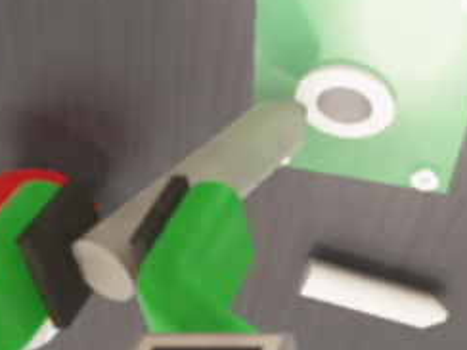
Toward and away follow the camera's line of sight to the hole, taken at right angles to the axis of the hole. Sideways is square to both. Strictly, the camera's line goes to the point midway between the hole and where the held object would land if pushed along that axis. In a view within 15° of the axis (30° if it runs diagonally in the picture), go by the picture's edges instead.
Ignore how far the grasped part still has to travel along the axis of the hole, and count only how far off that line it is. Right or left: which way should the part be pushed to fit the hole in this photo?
It should be pushed to the right.
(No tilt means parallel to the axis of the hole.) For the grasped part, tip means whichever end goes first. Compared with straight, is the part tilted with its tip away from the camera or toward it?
It's tilted with its tip away from the camera.
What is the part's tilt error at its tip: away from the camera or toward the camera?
The tip is off by 6° away from the camera.
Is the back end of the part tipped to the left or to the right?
left
